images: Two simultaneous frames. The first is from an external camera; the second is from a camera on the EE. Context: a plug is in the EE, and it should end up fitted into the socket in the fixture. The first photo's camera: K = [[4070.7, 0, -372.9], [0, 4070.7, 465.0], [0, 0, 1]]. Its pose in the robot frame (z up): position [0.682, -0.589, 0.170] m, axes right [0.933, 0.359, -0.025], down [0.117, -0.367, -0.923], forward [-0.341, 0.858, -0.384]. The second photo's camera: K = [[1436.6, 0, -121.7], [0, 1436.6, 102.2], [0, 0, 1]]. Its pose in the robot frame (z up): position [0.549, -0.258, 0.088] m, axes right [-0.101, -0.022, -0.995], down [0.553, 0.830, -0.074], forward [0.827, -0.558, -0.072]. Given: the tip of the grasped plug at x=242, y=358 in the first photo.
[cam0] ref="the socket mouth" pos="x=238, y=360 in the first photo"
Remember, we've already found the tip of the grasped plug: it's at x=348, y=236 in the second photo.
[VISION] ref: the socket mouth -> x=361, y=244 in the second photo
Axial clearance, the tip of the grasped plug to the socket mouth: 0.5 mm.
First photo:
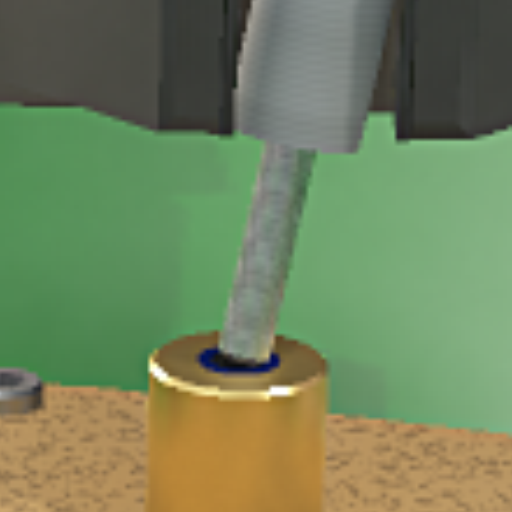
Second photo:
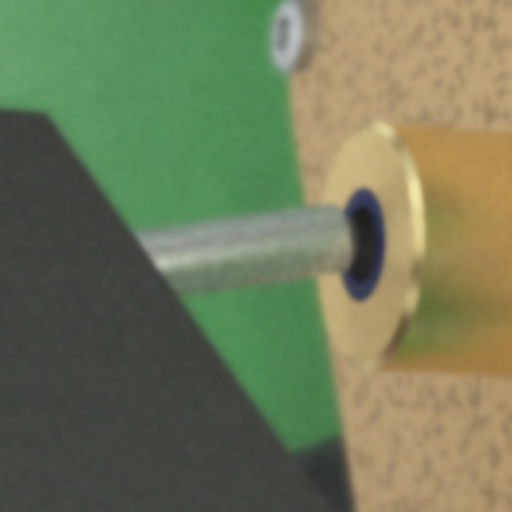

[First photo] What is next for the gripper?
Tilt the plug's back end 10° left and 7° towards the camera, pivoting on its tip. Shift the plug 1 mm away from the camera. Then slide it straight in.
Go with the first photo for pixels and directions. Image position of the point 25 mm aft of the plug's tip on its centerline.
x=312, y=45
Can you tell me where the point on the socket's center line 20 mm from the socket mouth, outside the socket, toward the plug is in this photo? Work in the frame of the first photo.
x=247, y=114
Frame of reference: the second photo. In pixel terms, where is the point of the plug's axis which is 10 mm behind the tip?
x=175, y=261
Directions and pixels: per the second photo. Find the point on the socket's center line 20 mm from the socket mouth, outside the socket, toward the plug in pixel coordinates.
x=10, y=220
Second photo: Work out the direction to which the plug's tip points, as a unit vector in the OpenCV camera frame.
[0.99, -0.14, 0.04]
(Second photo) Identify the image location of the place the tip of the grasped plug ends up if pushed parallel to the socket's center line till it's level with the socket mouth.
x=355, y=236
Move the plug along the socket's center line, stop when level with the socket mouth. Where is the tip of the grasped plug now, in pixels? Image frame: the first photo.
x=242, y=364
